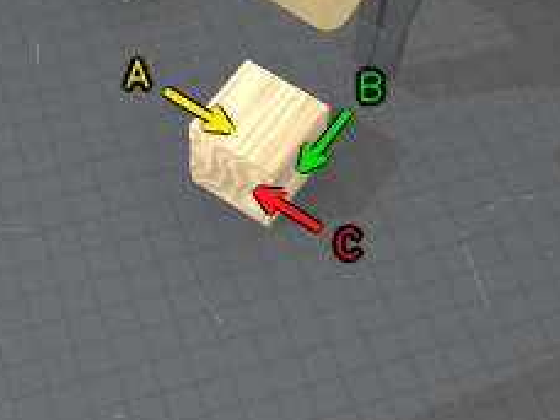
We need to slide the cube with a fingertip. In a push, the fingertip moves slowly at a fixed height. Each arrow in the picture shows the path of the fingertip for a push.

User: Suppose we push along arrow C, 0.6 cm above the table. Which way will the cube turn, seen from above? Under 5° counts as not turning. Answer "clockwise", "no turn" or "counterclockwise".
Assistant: clockwise
